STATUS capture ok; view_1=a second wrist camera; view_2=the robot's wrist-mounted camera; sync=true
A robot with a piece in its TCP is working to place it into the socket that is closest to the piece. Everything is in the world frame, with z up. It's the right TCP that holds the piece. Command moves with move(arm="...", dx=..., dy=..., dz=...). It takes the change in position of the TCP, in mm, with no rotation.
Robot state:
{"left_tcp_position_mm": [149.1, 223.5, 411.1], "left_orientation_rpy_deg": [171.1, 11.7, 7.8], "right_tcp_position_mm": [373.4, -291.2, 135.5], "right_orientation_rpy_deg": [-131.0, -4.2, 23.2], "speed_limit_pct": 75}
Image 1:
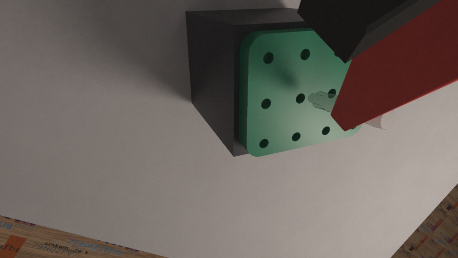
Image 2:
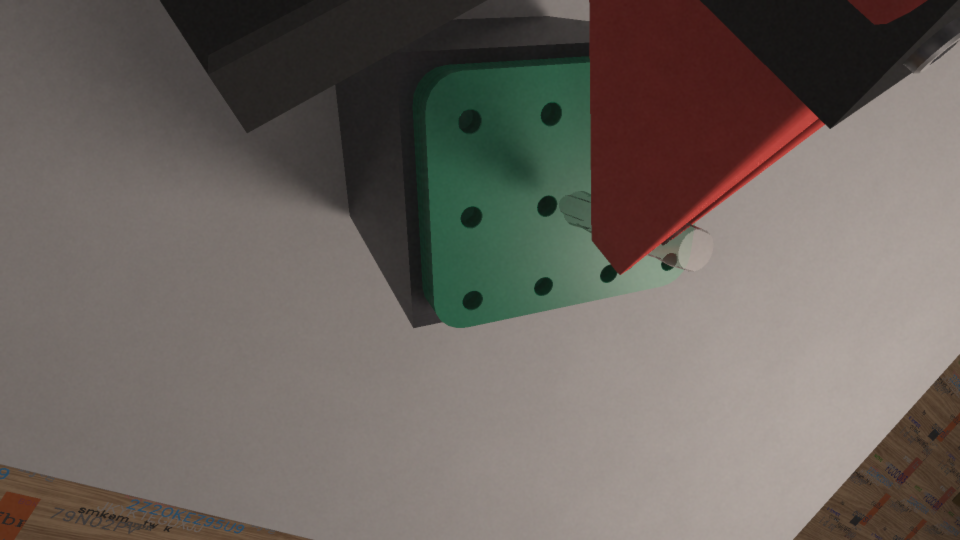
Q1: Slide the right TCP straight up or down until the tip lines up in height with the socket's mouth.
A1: move(arm="right", dx=0.0, dy=0.0, dz=-9.0)
